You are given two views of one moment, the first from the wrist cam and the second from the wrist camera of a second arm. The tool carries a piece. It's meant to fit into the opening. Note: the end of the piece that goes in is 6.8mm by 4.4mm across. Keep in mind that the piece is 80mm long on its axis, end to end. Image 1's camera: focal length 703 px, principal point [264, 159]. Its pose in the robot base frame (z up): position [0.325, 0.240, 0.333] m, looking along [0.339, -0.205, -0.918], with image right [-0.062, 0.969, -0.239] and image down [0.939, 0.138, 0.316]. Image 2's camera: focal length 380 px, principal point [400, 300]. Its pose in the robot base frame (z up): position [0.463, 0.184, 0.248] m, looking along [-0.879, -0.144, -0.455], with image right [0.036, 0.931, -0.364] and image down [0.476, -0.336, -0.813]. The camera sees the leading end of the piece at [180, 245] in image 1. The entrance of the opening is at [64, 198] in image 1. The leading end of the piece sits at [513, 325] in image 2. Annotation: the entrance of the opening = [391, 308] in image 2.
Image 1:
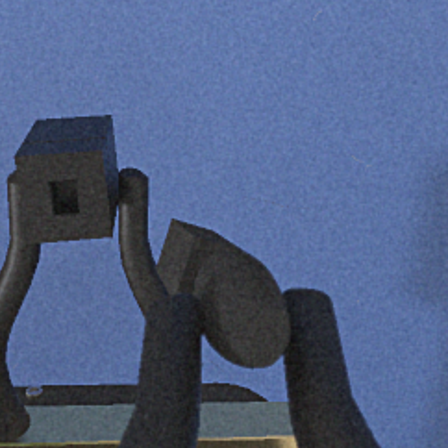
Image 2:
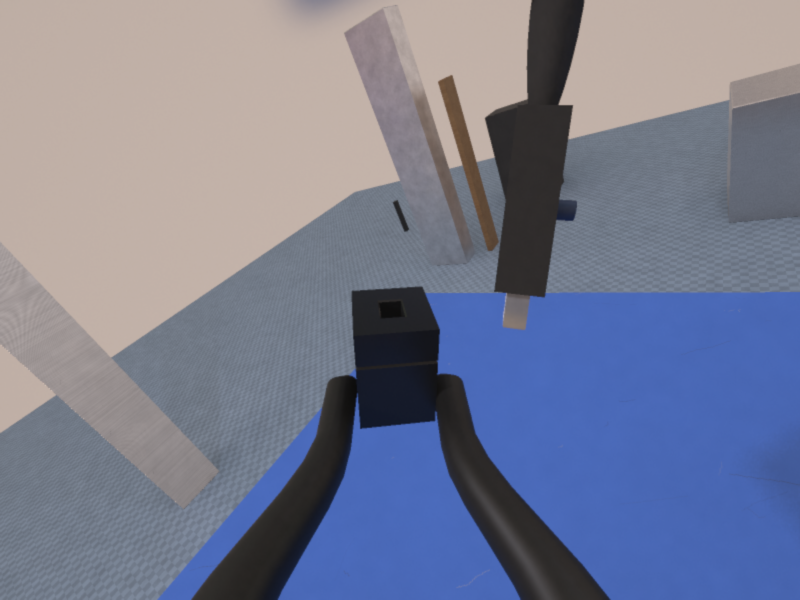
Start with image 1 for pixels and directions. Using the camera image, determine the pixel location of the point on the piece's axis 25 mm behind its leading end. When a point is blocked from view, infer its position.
[196, 262]
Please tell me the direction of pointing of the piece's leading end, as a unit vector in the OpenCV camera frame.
[-0.24, -0.01, 0.97]
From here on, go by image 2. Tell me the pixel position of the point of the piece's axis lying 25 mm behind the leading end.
[530, 201]
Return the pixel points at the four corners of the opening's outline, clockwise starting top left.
[378, 301], [400, 299], [405, 316], [381, 317]
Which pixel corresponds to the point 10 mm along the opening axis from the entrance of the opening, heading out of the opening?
[390, 268]
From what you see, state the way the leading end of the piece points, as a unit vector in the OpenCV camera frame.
[-0.09, 0.98, 0.15]
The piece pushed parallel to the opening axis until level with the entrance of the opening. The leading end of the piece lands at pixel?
[512, 330]
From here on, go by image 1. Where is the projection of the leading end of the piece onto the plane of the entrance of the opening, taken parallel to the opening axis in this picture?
[180, 242]
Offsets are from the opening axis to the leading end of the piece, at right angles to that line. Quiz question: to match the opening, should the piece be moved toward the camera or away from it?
Toward it
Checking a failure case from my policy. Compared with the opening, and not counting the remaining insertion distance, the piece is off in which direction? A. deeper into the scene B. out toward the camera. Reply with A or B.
A
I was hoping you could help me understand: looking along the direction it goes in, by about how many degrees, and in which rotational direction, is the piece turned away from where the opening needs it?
23.2° clockwise
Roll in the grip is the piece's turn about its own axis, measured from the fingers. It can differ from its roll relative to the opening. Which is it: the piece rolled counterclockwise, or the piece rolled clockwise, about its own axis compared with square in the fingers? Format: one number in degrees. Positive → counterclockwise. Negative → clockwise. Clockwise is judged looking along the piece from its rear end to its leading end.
-20.3
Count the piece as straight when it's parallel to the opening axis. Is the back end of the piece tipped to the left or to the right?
right
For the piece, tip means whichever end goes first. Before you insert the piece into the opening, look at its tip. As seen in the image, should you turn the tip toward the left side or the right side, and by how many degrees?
The right side, 3.4 degrees
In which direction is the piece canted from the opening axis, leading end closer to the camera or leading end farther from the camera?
farther
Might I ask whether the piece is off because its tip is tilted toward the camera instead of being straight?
No
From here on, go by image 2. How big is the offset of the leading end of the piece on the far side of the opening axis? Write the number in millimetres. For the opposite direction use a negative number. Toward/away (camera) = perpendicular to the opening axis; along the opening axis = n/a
-6.0
